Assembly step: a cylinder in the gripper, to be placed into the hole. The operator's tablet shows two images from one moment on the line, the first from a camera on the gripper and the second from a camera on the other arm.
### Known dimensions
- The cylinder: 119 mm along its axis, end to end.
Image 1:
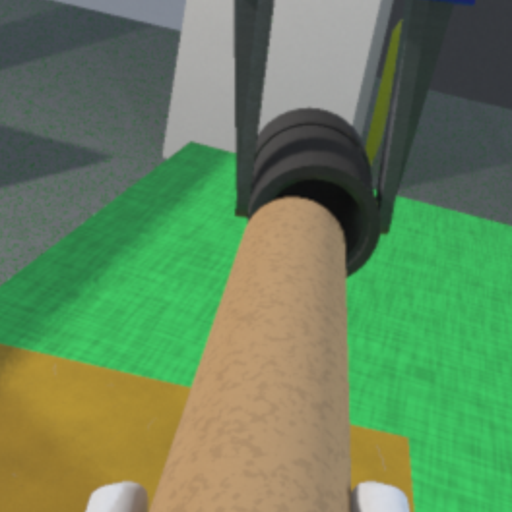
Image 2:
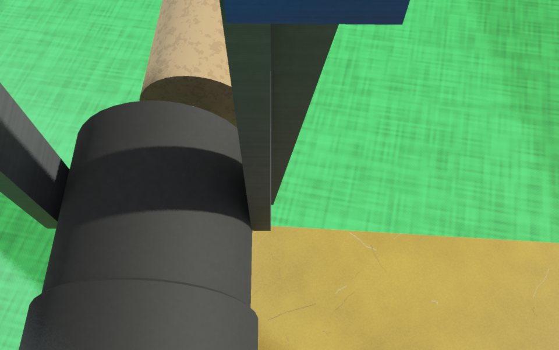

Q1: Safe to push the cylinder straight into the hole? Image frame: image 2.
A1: Not yet. Swing the cylinder's back end 3.7 deg left and 4.8 deg to the far side, pivoting on its tip. Shift the cylinder 6 mm left. Then push it straight in.
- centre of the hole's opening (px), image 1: (314, 227)
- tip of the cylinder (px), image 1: (293, 246)
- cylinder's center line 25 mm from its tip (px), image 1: (287, 285)
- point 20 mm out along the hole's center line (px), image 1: (317, 258)
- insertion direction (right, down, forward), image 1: [0.00, -0.29, 0.96]
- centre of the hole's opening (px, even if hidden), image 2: (167, 154)
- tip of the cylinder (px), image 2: (198, 112)
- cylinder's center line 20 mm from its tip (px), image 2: (209, 47)
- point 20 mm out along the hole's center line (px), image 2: (175, 86)
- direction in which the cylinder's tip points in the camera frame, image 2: [-0.07, 0.88, -0.47]
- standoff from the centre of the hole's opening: 13 mm
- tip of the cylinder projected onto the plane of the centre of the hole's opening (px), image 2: (195, 156)
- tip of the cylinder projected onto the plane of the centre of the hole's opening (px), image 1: (293, 227)
